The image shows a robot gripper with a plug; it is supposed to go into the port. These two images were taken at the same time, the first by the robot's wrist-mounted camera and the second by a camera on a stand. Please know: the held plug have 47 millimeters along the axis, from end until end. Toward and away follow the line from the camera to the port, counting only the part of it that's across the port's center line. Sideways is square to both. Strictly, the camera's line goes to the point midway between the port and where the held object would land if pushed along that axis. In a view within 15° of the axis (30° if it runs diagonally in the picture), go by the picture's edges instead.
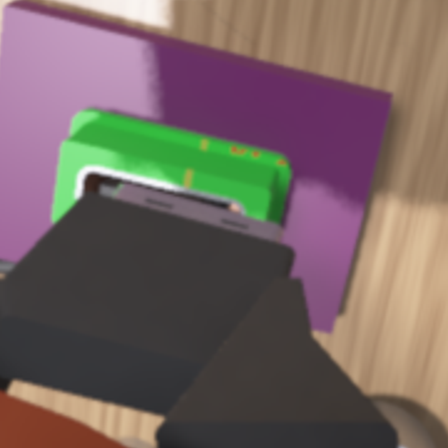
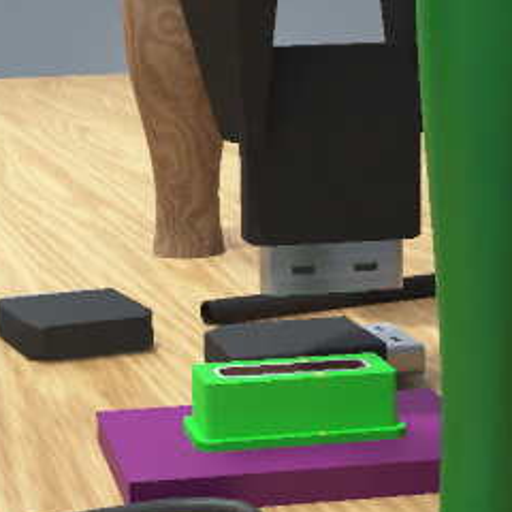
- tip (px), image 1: (198, 222)
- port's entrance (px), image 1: (160, 207)
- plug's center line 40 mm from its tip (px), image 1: (127, 345)
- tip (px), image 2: (331, 289)
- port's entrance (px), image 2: (292, 368)
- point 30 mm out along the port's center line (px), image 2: (290, 214)
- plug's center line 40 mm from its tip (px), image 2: (329, 80)
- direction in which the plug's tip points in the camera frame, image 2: [0.03, 0.96, 0.28]
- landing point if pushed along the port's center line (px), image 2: (331, 358)
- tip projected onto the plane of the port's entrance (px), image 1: (216, 190)

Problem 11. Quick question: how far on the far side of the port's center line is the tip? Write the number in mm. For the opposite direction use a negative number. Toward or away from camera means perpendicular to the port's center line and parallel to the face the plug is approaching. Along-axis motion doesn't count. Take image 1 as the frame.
-8.3

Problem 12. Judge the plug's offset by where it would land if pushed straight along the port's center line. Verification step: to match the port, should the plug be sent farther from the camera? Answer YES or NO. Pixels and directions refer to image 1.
YES

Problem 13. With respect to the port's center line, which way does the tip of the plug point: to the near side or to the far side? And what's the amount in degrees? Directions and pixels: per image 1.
far side, 1°

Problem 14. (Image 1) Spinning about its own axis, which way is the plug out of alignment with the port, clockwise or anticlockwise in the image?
It's out clockwise.

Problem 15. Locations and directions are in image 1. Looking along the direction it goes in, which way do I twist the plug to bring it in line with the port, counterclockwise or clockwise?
Twist it 2° counterclockwise.

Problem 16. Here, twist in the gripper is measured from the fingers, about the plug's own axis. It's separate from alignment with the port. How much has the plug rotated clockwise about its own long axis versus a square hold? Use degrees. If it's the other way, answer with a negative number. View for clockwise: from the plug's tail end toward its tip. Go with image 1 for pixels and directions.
+17
